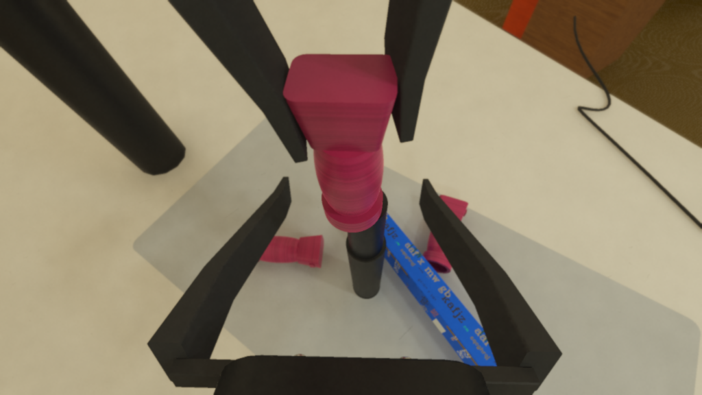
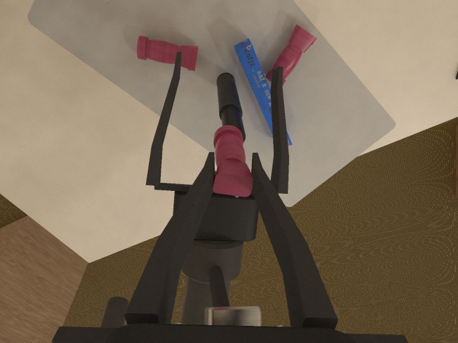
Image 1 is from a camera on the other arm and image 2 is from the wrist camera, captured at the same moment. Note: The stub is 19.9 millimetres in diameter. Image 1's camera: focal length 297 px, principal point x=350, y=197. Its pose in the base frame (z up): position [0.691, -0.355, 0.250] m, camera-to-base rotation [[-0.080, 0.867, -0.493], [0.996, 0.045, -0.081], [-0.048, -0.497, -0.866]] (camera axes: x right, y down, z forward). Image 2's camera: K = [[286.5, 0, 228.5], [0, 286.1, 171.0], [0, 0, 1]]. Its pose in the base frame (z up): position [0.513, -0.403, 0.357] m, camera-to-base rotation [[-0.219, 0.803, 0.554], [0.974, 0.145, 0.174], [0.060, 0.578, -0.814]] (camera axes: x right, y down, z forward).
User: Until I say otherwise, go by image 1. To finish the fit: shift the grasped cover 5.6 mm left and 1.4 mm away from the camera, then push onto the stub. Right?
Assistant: No. That move goes the wrong way. Shift the grasped cover 5.6 mm right and 1.4 mm away from the camera. Then guide it straight on.
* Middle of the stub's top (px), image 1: x=365, y=202
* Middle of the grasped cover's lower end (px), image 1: x=352, y=205
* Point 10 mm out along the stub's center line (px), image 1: x=365, y=191
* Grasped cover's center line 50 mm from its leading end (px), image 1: x=345, y=126
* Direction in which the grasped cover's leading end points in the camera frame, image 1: [0.05, 0.50, 0.87]
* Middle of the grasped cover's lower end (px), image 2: x=228, y=138
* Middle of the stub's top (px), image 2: x=234, y=137
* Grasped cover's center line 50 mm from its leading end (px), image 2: x=231, y=170
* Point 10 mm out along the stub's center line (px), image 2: x=235, y=142
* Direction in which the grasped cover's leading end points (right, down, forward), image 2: [-0.06, -0.58, 0.81]
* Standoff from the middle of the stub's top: 0.2 mm
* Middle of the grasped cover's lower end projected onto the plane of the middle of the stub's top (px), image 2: x=228, y=138
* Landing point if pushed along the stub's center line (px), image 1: x=352, y=206
